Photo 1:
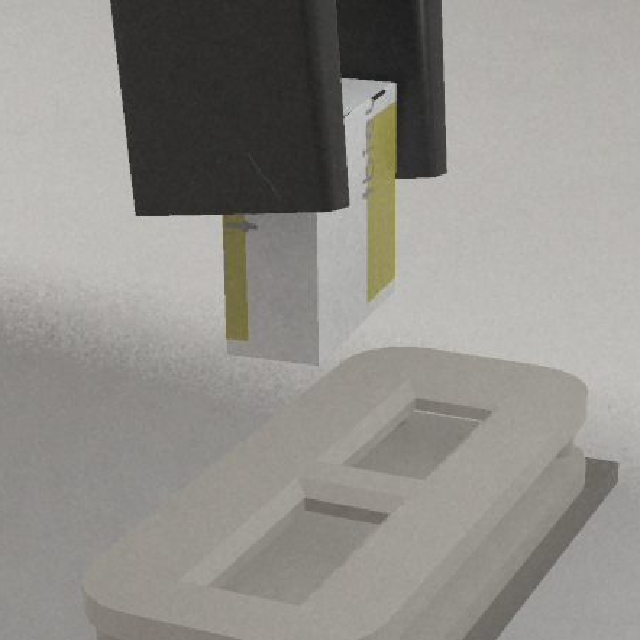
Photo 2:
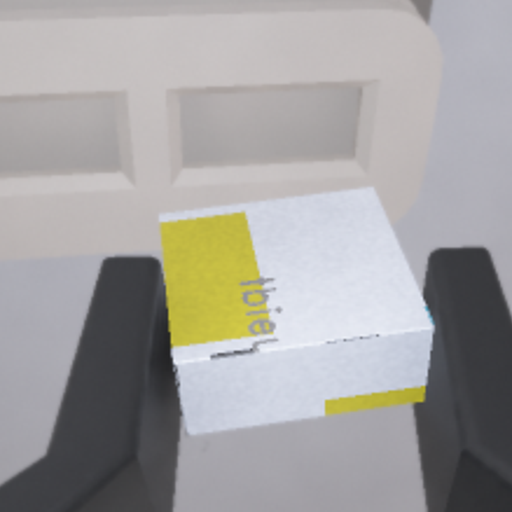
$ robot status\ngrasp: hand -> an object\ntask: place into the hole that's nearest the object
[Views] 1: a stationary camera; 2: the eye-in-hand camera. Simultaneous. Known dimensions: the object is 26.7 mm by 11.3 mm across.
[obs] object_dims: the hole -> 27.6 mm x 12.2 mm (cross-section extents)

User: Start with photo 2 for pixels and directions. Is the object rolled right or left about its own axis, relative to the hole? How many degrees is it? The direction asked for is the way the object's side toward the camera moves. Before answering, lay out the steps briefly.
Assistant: Across its leading end, its midline runs from [165, 250] to [371, 223]
Matched to the hole, that would run from [164, 243] to [370, 230]
So it's rolled about 5° left
=> Left, 5°
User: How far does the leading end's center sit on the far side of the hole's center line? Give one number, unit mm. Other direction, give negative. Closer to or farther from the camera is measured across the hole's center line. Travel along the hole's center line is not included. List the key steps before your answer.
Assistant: Photo 2: leading end at [268, 237], hole at [272, 134]
Photo 1: leading end at [314, 322], hole at [300, 537]
Let g be the gap along the axis, d the offset away from photo 2's camera, and s the offset to the right in photo 2
s ≈ -4.4 mm
In photo 2 it looks 11.9 mm out along the axis: 0.5 g + 0.87 d + 0.03 s = 11.9
In photo 1 it looks 25.5 mm out along the axis: 0.89 g + 0.08 d - 0.44 s = 25.5
Solving: g = 26.6 mm, d = -1.5 mm
=> -1.5
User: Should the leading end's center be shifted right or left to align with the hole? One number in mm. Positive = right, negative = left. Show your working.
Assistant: Leading end at [268, 237], hole at [272, 134]
Gap along the axis ≈ 26.5 mm
Pushed straight in, it lands at [242, 135]
Its miss has a component of 29.0 px left
Scale that way ≈ 6.61 px/mm
Offset = 29.0 / 6.61 = 4.4 mm
=> +4.4
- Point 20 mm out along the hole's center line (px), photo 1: [297, 385]
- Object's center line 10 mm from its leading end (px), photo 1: [313, 242]
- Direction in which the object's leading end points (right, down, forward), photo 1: [0.00, 0.93, 0.37]
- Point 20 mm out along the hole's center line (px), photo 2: [295, 207]
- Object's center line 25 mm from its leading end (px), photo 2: [303, 373]
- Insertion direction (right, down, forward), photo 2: [-0.14, -0.69, 0.71]
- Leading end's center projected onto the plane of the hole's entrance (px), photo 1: [317, 522]
